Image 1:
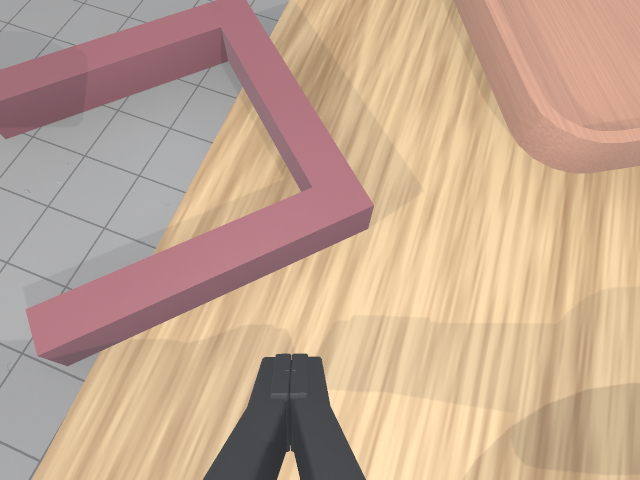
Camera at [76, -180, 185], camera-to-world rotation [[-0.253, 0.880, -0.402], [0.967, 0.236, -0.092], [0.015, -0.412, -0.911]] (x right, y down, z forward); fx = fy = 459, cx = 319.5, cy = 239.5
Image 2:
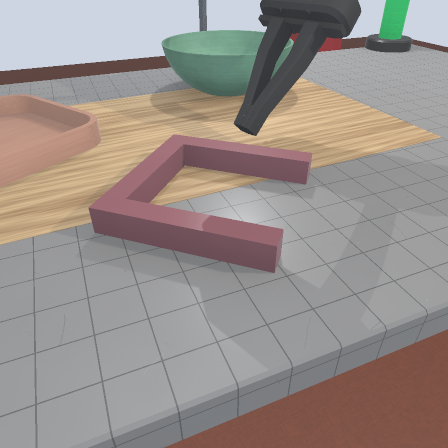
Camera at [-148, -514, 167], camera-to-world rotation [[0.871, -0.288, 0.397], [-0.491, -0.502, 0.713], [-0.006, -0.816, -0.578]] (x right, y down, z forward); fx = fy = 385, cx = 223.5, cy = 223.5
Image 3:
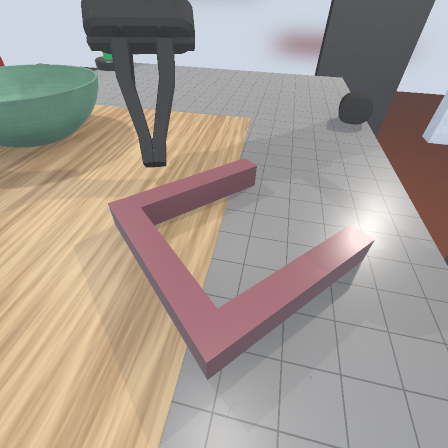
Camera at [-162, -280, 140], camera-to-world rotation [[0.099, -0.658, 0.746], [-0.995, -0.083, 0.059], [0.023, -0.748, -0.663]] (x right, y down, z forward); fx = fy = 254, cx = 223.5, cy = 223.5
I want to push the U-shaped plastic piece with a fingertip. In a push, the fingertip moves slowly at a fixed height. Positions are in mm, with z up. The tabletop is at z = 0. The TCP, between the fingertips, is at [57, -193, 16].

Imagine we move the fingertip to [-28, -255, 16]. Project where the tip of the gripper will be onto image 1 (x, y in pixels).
[210, 149]

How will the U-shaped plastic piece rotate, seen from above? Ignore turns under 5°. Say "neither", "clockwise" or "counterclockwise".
neither
